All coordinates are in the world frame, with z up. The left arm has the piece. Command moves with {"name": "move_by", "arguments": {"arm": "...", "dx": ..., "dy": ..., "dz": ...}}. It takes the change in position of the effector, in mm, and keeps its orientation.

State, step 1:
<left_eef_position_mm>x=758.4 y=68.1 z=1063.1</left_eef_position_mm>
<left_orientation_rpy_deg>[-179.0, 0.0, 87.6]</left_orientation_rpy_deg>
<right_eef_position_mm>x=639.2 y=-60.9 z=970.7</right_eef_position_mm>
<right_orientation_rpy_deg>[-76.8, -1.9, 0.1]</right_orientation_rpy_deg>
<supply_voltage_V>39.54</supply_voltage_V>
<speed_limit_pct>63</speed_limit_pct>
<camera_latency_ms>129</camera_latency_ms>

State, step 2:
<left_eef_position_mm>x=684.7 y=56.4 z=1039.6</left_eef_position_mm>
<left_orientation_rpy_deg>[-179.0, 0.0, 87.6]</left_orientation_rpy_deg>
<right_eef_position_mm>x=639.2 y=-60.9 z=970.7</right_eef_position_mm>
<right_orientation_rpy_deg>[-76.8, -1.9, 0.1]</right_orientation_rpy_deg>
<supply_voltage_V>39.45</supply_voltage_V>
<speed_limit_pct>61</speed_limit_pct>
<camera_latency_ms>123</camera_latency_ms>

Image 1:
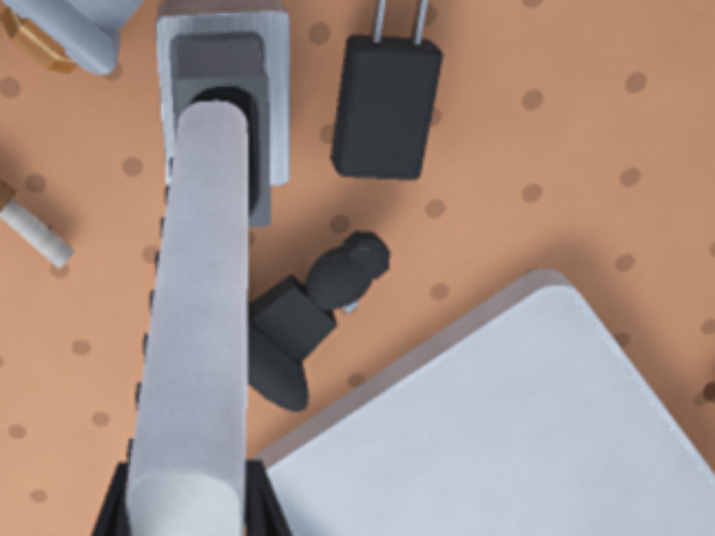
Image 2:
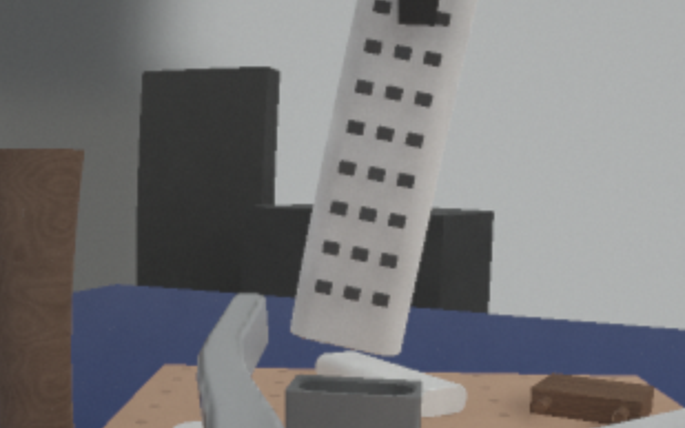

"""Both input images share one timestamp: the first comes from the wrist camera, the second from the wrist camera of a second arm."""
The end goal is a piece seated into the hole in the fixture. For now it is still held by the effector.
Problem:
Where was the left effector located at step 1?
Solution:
x=758.4 y=68.1 z=1063.1
